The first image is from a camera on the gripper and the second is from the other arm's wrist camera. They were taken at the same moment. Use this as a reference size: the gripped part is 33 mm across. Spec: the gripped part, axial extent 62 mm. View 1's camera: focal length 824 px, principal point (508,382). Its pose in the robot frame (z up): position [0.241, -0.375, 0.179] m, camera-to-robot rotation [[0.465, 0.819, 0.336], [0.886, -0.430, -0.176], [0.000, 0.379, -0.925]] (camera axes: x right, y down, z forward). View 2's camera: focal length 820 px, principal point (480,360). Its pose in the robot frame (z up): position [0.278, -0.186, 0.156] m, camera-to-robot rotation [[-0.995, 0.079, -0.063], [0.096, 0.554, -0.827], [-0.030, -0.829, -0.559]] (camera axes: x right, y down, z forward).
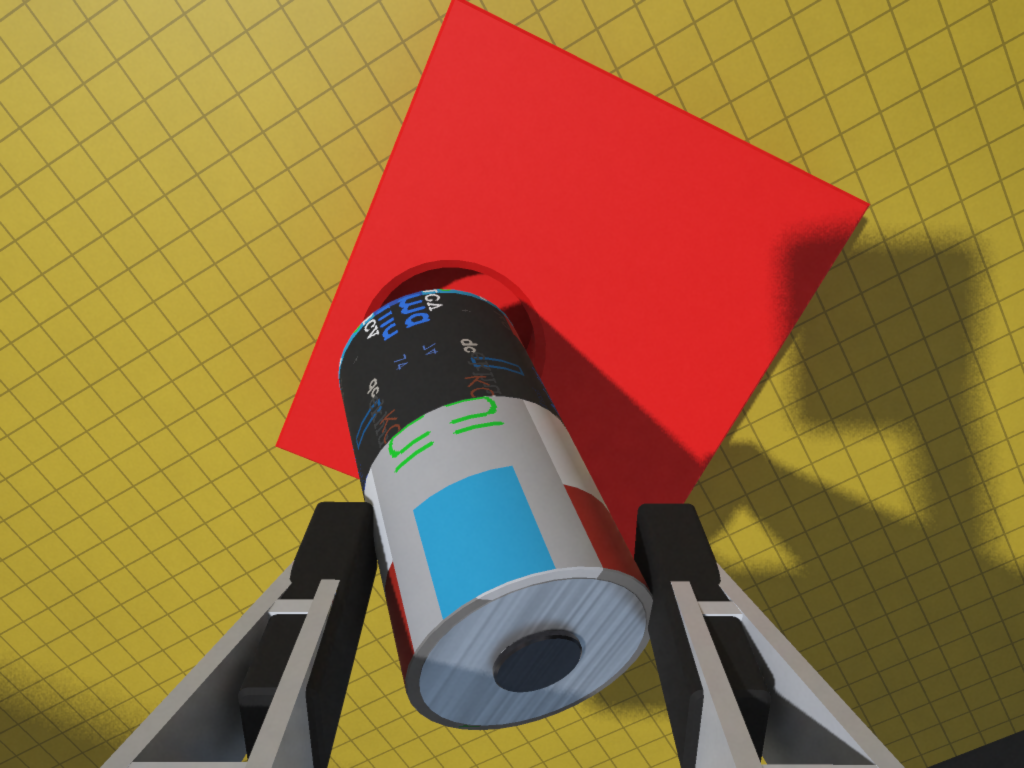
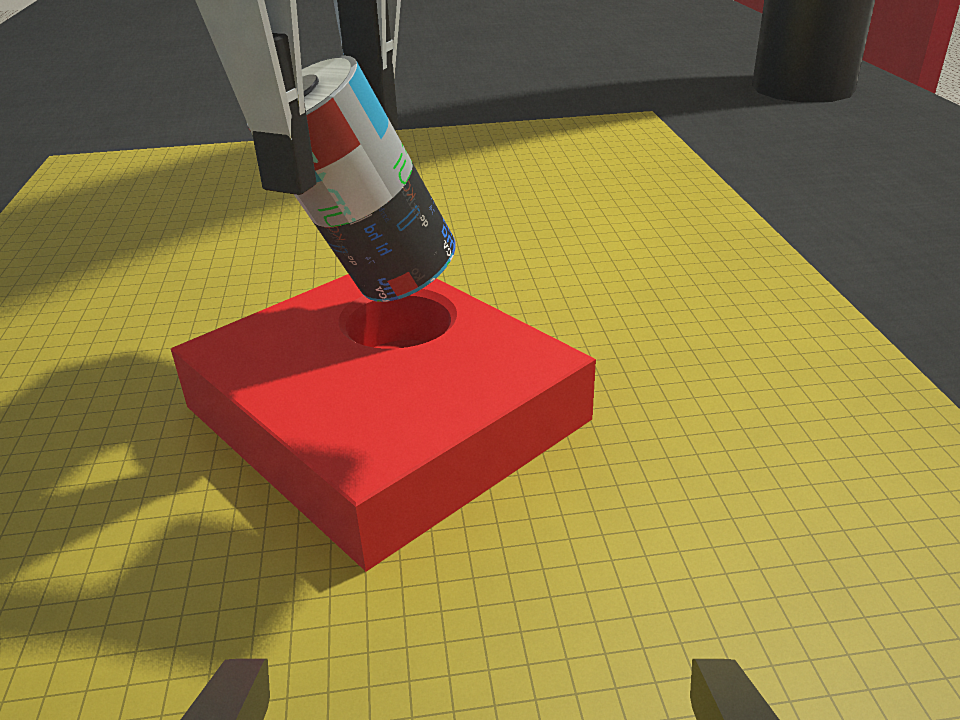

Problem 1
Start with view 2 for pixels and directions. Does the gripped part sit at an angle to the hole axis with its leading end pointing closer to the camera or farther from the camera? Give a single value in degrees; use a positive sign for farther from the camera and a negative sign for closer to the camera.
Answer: 7

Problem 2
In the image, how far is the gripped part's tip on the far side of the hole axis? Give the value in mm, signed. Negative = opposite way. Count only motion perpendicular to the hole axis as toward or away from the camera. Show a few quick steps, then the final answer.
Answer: View 2: leading end at (407,264), hole at (397,316)
View 1: leading end at (430,366), hole at (452,351)
Let g be the gap along the axis, d the offset away from view 2's camera, and s the offset to the right in view 2
s ≈ 4.4 mm
In view 2 it looks 15.5 mm out along the axis: 0.86 g + 0.51 d - 0.01 s = 15.5
In view 1 it looks -3.3 mm across the axis (right is positive): -0.76 d - 0.65 s = -3.3
Solving: g = 17.7 mm, d = 0.6 mm
So: 0.6

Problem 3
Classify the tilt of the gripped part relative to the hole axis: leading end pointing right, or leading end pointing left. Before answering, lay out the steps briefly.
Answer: Leading end at (407,264)
50 mm back along its center line: (322,126)
If it were straight, that would be at (392,100)
The difference has a component of 72.4 px left
At about 3.73 px/mm, that's 72.4 / 3.73 = 19.4 mm
Its rear end leans asin(19.4 / 50) = 23° that way, so its leading end points right
So: Right

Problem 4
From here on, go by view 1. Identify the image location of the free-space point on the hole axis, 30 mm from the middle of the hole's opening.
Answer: (441,412)

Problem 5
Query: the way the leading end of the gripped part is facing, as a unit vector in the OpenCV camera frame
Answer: [-0.29, -0.61, 0.74]

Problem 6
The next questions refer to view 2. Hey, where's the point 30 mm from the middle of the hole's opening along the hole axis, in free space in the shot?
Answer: (389,229)

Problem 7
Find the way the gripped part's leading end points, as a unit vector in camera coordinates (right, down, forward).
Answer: [0.40, 0.66, 0.64]

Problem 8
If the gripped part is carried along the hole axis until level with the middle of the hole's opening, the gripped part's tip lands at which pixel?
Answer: (411,313)

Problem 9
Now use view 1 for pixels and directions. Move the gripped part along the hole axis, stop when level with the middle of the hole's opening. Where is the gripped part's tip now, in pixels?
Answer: (438,334)
